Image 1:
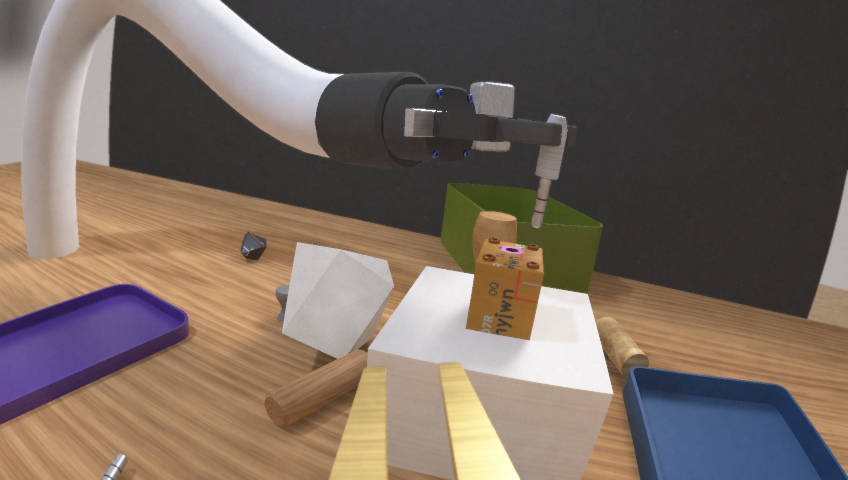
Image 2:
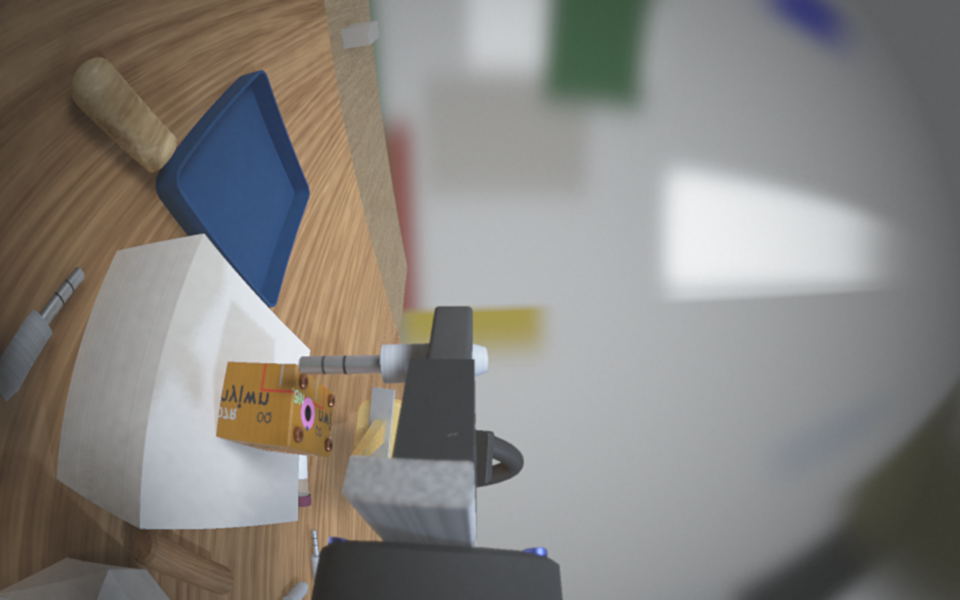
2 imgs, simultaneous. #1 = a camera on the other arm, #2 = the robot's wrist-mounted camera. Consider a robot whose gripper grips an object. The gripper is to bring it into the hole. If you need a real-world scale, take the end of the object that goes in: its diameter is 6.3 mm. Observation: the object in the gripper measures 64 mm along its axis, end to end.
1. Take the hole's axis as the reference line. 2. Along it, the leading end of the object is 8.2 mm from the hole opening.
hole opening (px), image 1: (512, 250)
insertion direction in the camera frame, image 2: [-1.00, 0.03, -0.05]
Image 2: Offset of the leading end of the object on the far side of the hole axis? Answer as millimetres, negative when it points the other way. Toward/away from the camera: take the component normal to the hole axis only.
-24
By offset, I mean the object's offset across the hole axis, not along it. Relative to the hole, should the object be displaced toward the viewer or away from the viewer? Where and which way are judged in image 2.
Away from the viewer
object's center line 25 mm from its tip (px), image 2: (369, 364)
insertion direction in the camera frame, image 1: [-0.11, 0.95, 0.28]
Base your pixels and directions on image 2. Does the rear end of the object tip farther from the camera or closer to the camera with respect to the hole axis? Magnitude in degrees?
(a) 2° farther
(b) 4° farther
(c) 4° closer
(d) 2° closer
b
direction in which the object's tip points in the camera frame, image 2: [-0.99, 0.04, -0.13]
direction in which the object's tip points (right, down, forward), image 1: [-0.13, 0.93, 0.36]
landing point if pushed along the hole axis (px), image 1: (533, 240)
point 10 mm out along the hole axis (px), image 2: (329, 414)
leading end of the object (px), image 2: (300, 365)
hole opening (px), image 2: (307, 413)
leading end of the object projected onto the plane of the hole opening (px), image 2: (280, 364)
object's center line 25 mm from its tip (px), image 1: (544, 184)
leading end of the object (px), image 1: (535, 226)
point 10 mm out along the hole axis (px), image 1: (515, 231)
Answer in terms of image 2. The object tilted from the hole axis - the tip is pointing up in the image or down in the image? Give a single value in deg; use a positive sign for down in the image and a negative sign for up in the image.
1
